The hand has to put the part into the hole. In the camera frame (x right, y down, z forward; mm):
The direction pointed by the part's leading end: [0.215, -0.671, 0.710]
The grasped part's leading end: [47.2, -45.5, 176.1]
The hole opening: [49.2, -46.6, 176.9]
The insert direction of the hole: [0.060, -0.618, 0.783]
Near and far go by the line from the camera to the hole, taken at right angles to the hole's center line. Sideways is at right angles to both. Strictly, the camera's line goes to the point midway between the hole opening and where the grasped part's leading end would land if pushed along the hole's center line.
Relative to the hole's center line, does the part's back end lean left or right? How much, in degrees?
Left, 10 degrees
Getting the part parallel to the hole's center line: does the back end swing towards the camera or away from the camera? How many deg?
0 degrees
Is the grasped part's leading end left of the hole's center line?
Yes
